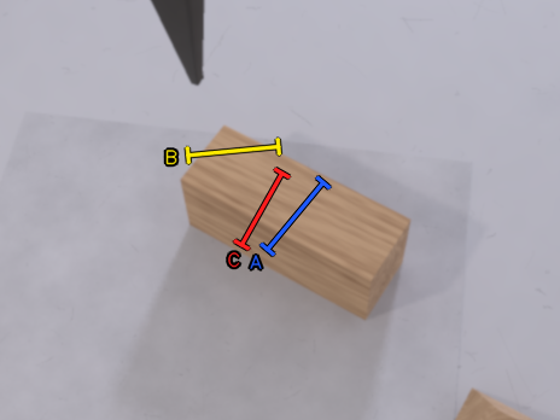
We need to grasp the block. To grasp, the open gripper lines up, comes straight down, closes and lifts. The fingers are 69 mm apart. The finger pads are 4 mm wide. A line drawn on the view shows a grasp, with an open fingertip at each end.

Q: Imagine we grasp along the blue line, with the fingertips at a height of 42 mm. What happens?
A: It's held firmly, and lifts cleanly.
